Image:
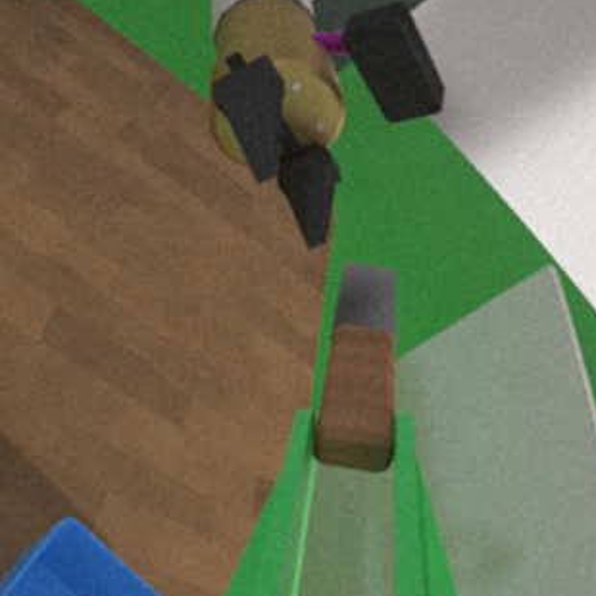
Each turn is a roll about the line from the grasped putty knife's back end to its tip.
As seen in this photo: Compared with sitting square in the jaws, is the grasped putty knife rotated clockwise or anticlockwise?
Clockwise
